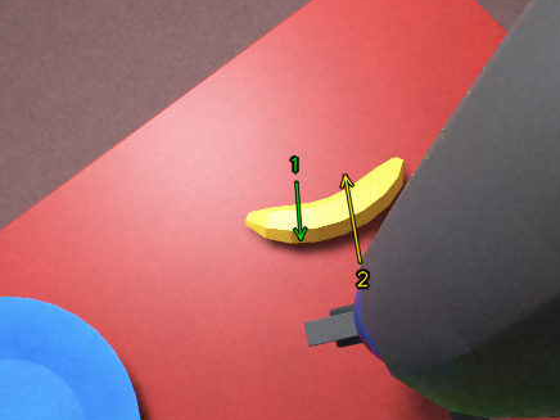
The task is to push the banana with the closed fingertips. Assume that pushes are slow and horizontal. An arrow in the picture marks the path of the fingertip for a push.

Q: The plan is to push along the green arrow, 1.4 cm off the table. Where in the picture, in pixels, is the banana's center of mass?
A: (334, 209)

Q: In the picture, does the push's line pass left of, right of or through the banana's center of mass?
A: Left of it

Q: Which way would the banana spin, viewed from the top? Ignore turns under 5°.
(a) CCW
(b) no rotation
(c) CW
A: a
